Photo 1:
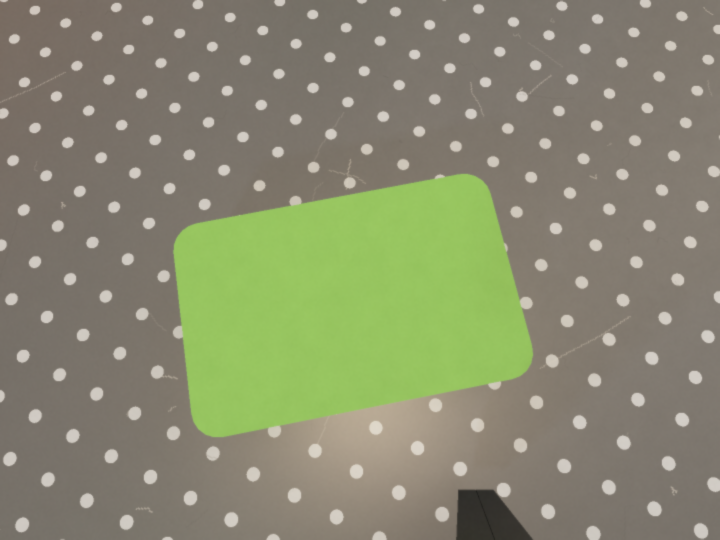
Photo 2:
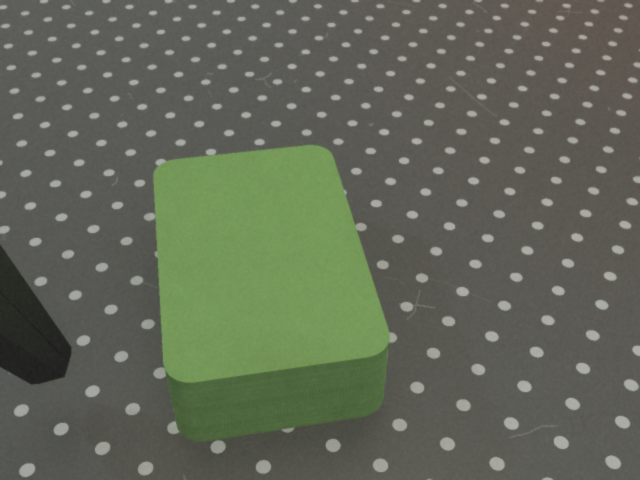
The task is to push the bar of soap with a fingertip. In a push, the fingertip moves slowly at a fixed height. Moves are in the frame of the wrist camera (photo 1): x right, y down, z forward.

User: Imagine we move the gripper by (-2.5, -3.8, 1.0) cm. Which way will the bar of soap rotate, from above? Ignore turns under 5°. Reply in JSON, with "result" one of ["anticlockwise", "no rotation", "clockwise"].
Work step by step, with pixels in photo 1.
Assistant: The push goes from (474, 503) to (370, 340).
In photo 1, it goes mostly up.
The center of mass is at (349, 306).
The push's line passes through the center of mass.
Pushing up, through the center of mass, slides it with almost no turn.
Answer: {"result": "no rotation"}

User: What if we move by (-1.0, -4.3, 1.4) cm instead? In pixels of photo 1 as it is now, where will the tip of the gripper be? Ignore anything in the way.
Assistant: (425, 320)

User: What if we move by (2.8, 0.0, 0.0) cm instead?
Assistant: (587, 503)

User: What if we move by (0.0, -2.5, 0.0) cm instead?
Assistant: (474, 400)
